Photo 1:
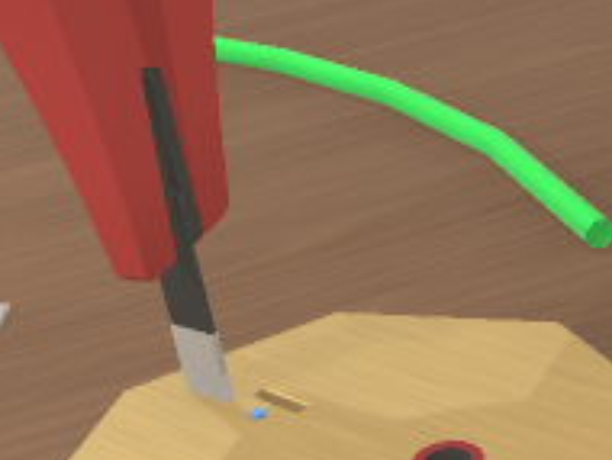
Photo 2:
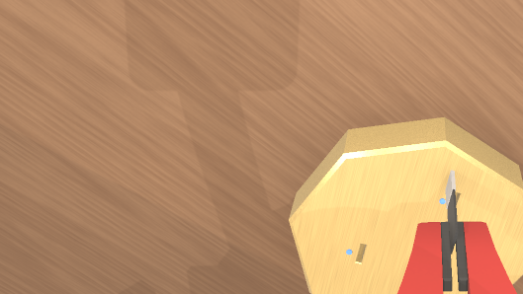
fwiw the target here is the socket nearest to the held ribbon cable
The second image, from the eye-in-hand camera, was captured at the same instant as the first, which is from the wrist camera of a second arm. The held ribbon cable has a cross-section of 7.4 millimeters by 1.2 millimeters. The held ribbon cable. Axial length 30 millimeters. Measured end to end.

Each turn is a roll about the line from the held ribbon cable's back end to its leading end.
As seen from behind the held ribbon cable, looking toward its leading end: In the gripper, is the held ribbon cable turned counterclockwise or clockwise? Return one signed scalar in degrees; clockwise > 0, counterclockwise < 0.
13
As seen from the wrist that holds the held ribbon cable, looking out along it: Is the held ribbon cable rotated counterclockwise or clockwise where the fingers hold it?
Clockwise
